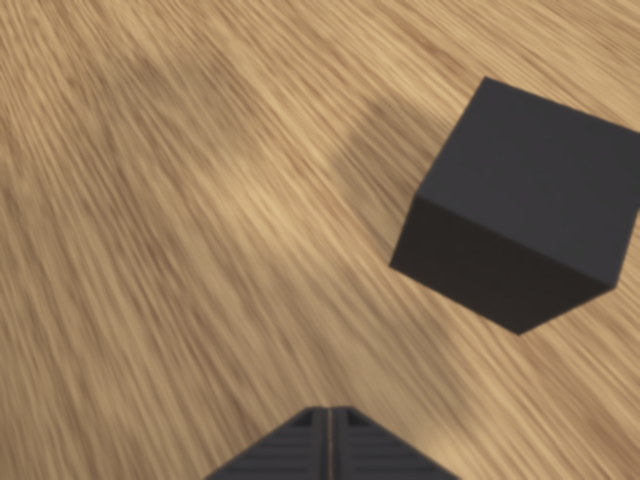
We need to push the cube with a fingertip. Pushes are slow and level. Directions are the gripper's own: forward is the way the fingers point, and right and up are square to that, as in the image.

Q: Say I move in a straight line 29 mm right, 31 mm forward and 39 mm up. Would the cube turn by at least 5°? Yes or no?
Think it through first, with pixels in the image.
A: The push goes from [329, 416] to [431, 216].
In the image, it goes mostly up.
The center of mass is at [502, 213]. Projected to the push's height, it's at [485, 234].
The push's line passes left of the center of mass.
Pushing up, left of the center of mass, turns it clockwise.
Answer: Yes
